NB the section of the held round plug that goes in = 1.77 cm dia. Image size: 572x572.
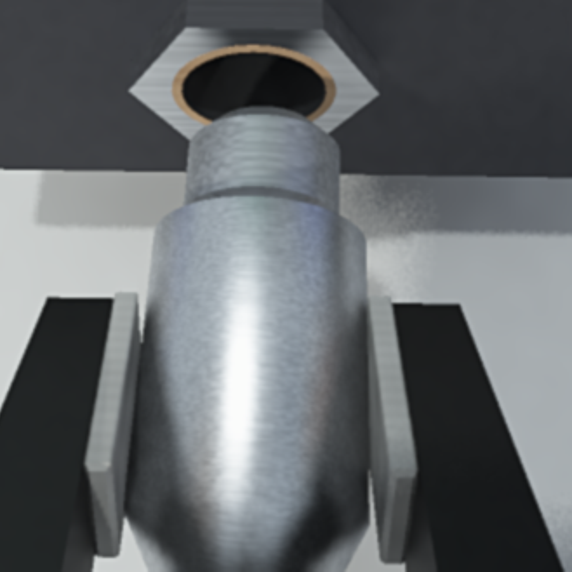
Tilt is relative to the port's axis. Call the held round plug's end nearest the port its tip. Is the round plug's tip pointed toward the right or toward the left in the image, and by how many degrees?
Toward the right, 2°
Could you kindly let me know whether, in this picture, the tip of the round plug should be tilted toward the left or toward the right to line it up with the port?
The tip should be tilted toward the left.
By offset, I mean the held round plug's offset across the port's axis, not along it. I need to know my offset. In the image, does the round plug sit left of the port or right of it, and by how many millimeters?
Right of it, 1.5 mm
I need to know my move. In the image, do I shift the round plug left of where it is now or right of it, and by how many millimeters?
Left of it, 1.5 mm
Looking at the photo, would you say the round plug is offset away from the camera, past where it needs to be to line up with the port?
No
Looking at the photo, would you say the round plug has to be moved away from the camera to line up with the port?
Yes
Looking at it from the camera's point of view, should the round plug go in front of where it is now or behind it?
behind
